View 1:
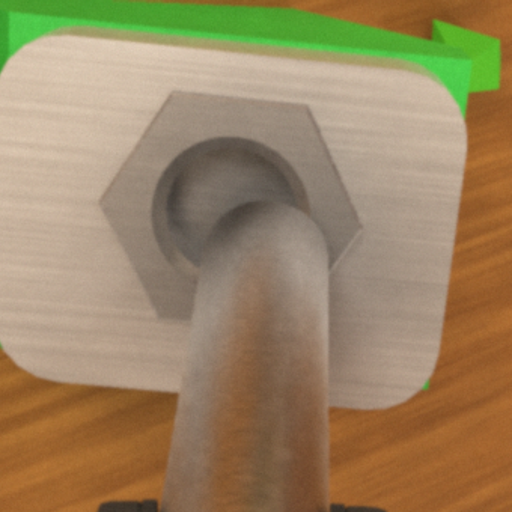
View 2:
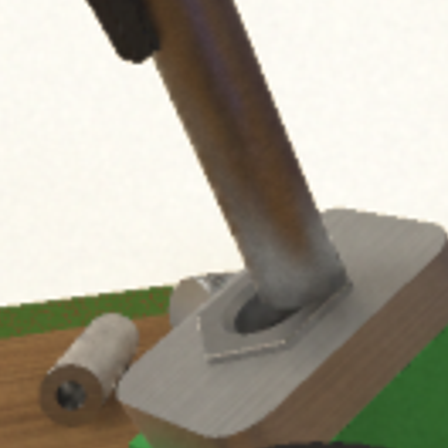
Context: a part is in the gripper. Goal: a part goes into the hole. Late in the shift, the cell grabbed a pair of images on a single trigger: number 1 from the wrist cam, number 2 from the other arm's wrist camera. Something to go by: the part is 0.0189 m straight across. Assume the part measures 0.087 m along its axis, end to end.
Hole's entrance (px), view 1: [231, 216]
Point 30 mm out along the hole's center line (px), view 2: [206, 189]

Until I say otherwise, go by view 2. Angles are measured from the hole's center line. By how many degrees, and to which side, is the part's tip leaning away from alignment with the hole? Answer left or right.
5 degrees, left

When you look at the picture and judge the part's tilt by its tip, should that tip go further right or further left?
The tip should go further right.

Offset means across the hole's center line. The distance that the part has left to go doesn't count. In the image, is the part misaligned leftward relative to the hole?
No

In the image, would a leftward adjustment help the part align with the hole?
Yes
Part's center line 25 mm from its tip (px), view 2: [261, 190]
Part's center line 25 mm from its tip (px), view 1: [259, 339]
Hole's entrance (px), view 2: [270, 298]
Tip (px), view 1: [265, 258]
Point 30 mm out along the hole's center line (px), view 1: [218, 268]
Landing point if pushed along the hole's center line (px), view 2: [303, 286]
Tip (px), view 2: [299, 279]

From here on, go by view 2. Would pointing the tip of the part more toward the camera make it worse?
No
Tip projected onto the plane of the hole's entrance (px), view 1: [266, 255]

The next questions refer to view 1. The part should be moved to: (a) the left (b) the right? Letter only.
a

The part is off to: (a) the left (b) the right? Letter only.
b
